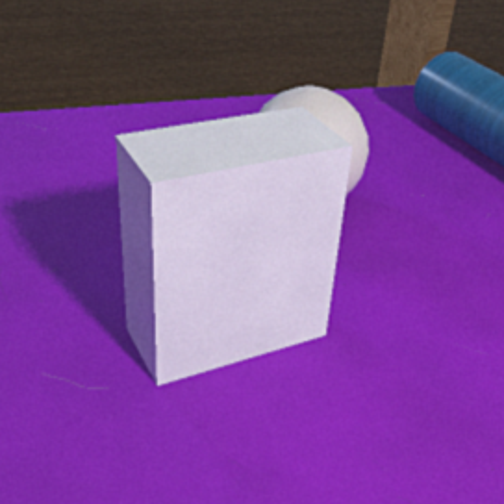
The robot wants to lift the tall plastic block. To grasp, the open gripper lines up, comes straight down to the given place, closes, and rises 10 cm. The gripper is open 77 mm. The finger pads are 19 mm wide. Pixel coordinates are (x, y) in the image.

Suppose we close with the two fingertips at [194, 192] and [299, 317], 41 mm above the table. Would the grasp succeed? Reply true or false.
true
